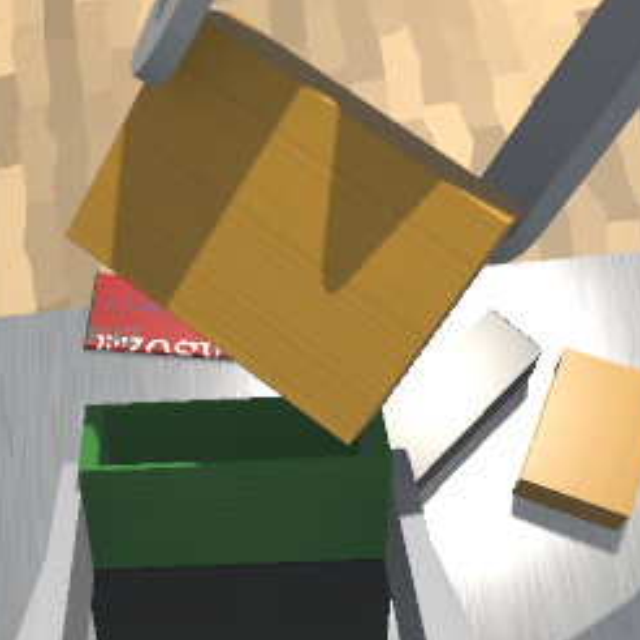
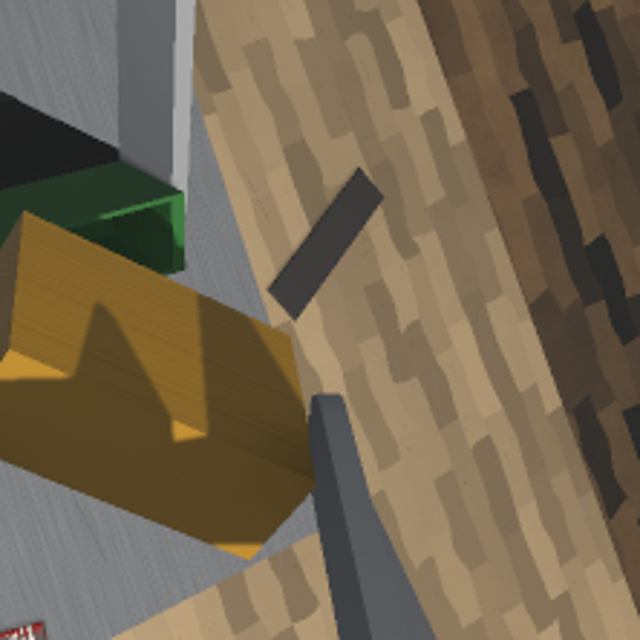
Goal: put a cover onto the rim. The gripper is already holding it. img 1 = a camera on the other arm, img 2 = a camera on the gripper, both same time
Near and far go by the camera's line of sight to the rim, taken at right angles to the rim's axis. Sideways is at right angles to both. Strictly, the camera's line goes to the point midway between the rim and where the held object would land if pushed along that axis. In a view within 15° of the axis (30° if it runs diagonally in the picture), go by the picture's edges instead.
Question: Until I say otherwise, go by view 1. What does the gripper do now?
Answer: Tilt the cover's rear end 32° to the left and 11° toward the viewer, pivoting on its leading end. Roll it 29° anticlockwise, as seen from its rear end. Shift the cover 2.8 mm toward the viewer. Then slide it straight on.
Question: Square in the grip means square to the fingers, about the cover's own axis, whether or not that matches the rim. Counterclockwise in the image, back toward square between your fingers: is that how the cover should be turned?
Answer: Yes
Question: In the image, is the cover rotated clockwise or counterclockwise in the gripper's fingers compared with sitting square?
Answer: clockwise
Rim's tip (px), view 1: (232, 430)
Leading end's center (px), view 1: (225, 325)
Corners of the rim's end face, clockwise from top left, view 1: (85, 404), (378, 392), (392, 458), (77, 471)
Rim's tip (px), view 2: (75, 263)
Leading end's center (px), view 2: (133, 314)
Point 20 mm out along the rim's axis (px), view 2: (140, 305)
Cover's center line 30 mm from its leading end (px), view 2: (136, 439)
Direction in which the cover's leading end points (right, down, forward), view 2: [0.01, -0.60, 0.80]
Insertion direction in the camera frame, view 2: [-0.52, -0.38, 0.77]
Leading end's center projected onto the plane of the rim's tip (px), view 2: (78, 277)
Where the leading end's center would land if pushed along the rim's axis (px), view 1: (230, 418)
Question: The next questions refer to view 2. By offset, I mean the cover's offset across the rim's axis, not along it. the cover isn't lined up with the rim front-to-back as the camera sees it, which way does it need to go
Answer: forward, toward the camera
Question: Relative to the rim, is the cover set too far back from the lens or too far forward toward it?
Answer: Too far back from the lens, 2.1 mm.
